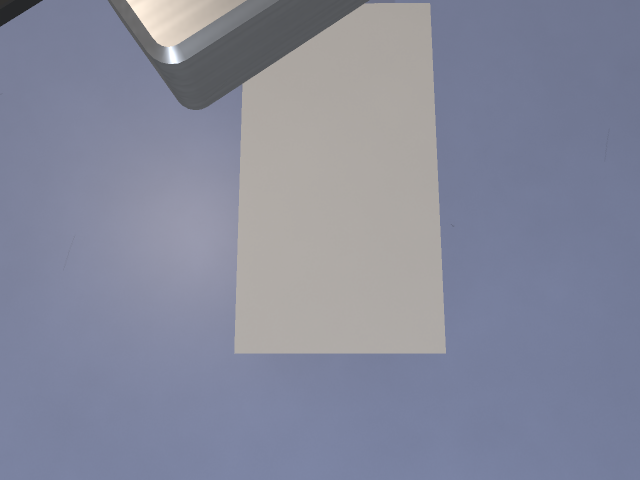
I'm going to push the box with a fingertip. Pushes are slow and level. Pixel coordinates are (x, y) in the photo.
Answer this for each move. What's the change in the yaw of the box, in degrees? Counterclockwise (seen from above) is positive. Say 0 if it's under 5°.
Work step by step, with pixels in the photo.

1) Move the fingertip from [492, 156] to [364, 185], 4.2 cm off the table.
Center of mass: [335, 194]
The line of the push goes through the center of mass.
That leaves almost no lever to turn it.
Answer: 0
